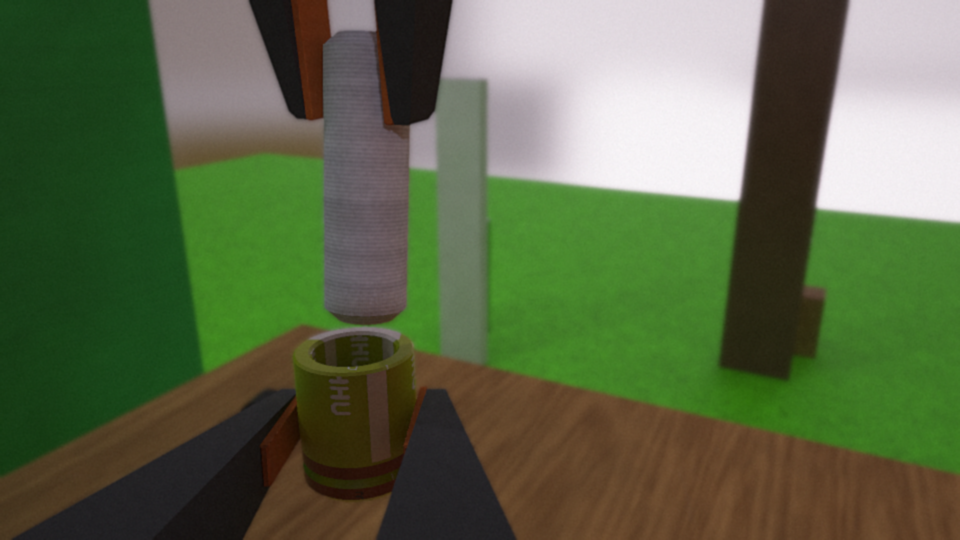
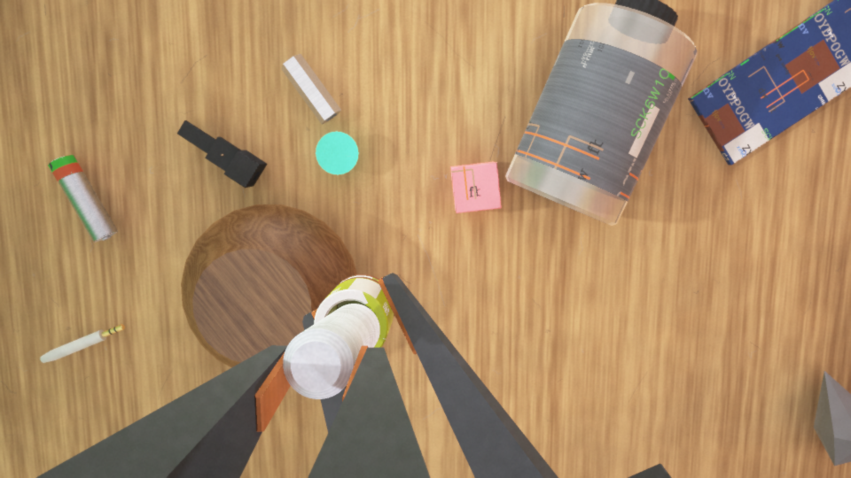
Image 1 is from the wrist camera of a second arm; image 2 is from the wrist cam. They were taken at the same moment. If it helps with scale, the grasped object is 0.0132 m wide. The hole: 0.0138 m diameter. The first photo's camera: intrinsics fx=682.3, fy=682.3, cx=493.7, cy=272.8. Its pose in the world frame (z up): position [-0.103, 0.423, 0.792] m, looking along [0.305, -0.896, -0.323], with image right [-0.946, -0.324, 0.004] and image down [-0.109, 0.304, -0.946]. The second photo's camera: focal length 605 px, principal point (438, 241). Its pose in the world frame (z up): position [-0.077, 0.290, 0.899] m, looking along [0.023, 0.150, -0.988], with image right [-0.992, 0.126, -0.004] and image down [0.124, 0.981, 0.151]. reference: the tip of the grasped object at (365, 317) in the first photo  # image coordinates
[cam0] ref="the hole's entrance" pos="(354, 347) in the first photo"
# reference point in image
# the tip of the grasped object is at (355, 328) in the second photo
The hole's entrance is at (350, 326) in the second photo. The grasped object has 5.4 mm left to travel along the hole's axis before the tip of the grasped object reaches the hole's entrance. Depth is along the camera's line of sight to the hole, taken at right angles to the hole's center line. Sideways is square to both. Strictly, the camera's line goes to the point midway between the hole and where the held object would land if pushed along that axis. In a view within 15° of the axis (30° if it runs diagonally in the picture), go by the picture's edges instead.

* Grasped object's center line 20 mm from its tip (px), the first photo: (366, 194)
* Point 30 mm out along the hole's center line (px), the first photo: (342, 166)
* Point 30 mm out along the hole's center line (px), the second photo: (328, 363)
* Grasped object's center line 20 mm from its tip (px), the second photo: (340, 342)
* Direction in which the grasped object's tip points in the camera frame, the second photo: [0.03, -0.01, 1.00]
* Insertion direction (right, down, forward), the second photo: [0.02, -0.13, 0.99]
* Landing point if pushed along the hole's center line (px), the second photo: (358, 323)
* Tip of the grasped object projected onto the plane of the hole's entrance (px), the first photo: (367, 348)
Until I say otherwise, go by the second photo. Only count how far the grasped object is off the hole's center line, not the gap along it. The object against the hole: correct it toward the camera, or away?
away
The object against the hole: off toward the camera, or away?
toward the camera
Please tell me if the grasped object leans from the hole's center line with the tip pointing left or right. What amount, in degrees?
4 deg right
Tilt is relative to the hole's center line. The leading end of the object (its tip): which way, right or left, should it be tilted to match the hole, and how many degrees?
Left, 4°
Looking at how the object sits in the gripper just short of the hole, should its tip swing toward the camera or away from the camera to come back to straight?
Its tip should swing 5° toward the camera.
